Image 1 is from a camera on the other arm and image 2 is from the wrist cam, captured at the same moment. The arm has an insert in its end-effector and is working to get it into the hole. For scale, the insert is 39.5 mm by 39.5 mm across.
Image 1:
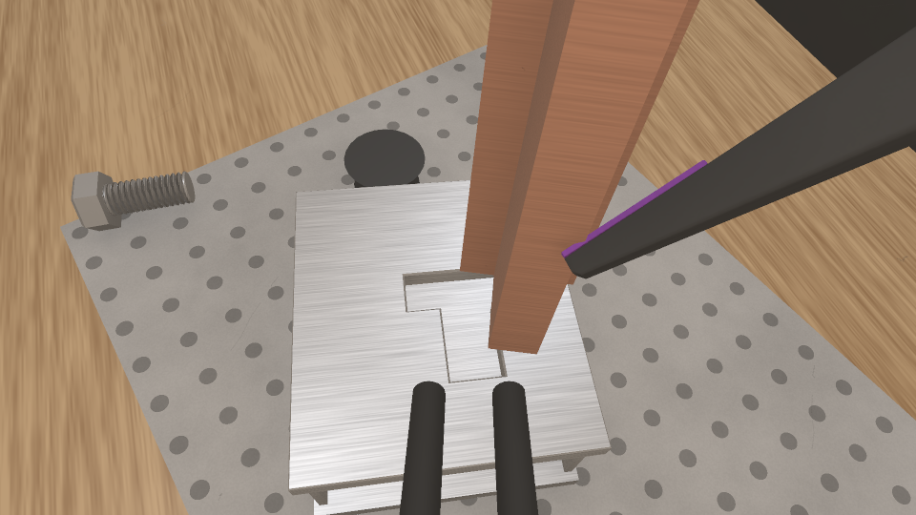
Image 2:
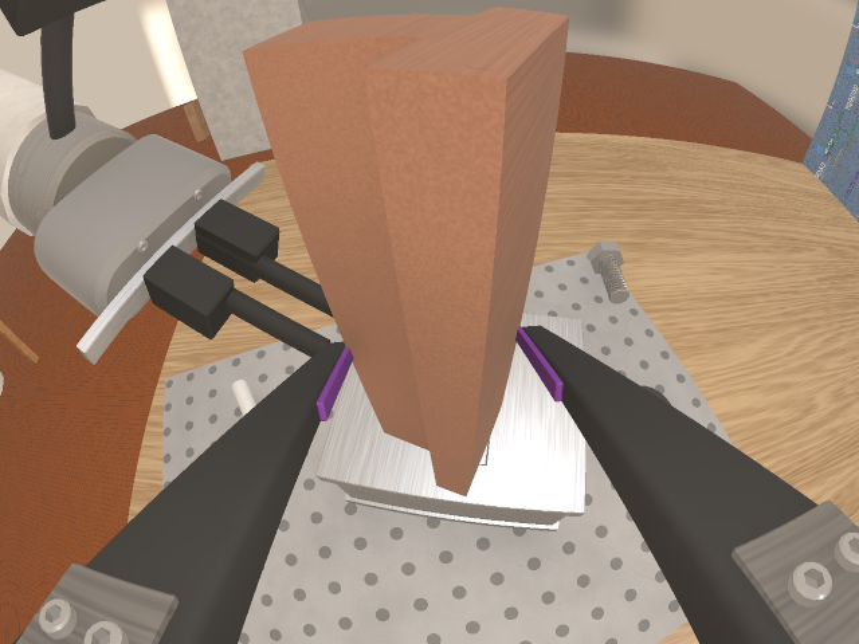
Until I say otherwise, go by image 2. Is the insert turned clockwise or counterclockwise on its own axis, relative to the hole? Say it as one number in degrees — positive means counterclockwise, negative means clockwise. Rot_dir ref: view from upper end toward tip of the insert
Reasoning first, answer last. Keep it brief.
Across its tip, its midline runs from (392, 415) to (484, 450)
Matched to the hole, that would run from (388, 426) to (487, 439)
So it's rolled about 13° clockwise
=> -13
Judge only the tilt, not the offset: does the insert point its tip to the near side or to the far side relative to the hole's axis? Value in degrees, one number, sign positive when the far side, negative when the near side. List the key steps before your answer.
If it were straight, the insert would be seen about 22° from end-on
It's seen about 20° from end-on
Its upper end leans 22 - 20 = 2° to the near side, so its tip points to the far side
=> 2
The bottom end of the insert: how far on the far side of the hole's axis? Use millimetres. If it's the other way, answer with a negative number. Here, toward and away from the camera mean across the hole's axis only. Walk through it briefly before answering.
Image 2: tip at (437, 433), hole at (443, 412)
Image 1: tip at (515, 297), hole at (469, 321)
Let g be the gap along the axis, d the offset away from image 2's camera, and s the offset to the right in image 2
s ≈ -3.3 mm
In image 2 it looks -8.0 mm out along the axis: 0.41 g + 0.91 d + 0.02 s = -8.0
In image 1 it looks 10.0 mm out along the axis: 0.45 g - 0.45 d + 0.77 s = 10.0
Solving: g = 13.2 mm, d = -14.7 mm
=> -14.7
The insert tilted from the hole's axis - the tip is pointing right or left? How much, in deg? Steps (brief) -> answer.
Tip at (437, 433)
50 mm back along its center line: (430, 371)
If it were straight, that would be at (428, 368)
The difference has a component of 1.3 px right
At about 3.55 px/mm, that's 1.3 / 3.55 = 0.4 mm
Its upper end leans asin(0.4 / 50) = 0° that way
=> 0°
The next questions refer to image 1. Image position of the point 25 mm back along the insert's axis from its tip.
(527, 256)
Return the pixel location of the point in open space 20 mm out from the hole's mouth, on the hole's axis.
(473, 293)
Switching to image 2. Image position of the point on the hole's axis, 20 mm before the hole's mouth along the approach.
(441, 391)
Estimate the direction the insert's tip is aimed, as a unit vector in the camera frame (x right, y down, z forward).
[0.04, 0.58, 0.81]
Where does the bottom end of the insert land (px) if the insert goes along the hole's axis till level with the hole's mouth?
(439, 444)
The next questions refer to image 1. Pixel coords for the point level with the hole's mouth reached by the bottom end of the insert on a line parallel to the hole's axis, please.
(510, 315)
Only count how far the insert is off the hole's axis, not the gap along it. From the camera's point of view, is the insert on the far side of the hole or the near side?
The far side
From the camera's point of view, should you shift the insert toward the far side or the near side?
The near side
